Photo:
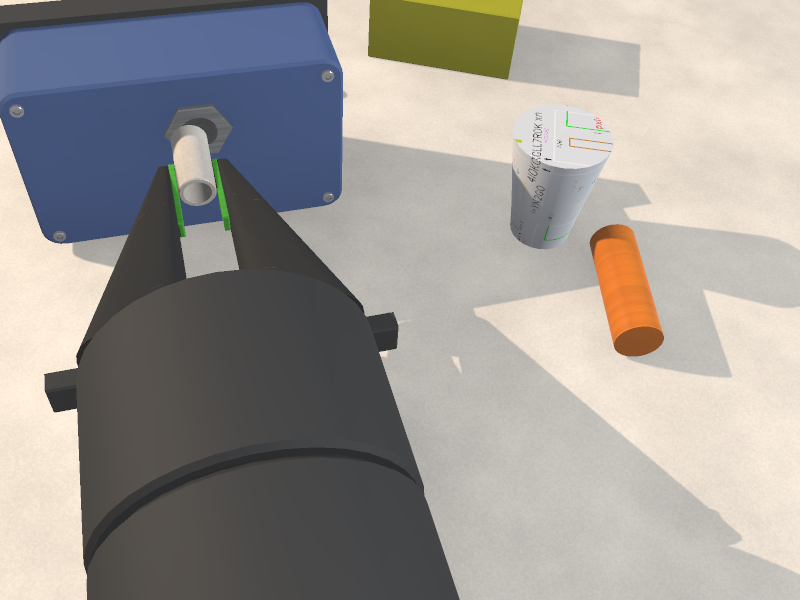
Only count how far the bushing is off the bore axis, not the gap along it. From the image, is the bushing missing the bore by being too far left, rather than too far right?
Yes

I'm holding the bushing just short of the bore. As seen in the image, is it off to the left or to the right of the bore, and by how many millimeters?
To the left, 4 mm

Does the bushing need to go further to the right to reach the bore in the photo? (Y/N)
Y

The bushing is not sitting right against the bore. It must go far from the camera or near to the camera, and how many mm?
Far from the camera, by 2 mm.
